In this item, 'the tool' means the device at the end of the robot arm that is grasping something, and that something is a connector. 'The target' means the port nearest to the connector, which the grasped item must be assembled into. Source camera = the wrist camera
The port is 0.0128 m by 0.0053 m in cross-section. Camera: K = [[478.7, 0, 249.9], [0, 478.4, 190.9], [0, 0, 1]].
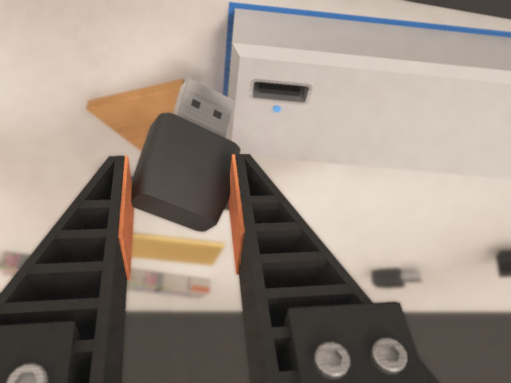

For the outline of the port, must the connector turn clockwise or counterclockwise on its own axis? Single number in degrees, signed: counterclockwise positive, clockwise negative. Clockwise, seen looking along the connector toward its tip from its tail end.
25

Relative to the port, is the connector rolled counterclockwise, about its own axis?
no

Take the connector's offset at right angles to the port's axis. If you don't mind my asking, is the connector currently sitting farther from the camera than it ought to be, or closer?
closer

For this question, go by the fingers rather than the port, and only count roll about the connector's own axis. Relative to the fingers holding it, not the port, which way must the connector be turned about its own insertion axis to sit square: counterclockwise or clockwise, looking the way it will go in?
Counterclockwise

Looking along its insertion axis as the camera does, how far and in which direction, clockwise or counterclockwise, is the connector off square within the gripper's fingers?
It's 23° clockwise off square in the fingers.

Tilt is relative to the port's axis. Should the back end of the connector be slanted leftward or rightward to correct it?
It should be slanted rightward.

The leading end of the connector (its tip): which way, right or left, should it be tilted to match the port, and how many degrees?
Left, 8°

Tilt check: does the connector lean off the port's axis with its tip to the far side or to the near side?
near side

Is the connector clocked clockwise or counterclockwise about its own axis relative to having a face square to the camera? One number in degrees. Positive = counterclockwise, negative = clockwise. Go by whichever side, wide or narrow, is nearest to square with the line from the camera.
-15

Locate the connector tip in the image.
(208, 93)

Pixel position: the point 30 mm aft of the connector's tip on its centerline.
(174, 212)

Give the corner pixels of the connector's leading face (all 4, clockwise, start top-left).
(188, 76), (235, 100), (227, 109), (180, 86)

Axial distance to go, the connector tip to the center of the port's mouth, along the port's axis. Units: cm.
0.28 cm

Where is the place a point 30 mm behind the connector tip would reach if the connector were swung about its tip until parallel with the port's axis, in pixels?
(195, 205)

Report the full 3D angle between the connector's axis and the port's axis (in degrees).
11°
